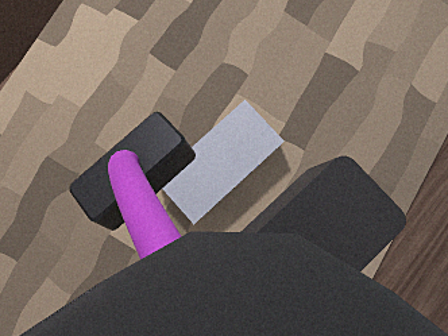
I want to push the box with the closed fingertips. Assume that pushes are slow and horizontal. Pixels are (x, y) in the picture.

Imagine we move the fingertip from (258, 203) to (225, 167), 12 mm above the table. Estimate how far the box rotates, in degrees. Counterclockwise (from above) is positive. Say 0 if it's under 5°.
0
